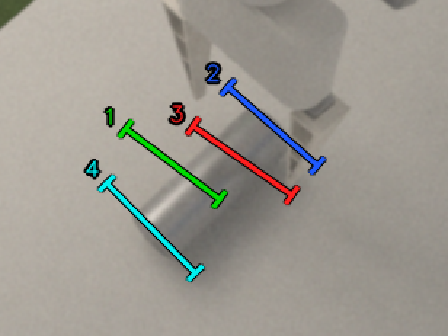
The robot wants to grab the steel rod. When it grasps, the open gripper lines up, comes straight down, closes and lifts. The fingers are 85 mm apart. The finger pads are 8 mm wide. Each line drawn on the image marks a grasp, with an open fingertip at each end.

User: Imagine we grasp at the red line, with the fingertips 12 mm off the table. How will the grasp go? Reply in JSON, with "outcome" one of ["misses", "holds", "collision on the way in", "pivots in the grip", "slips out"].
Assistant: {"outcome": "pivots in the grip"}
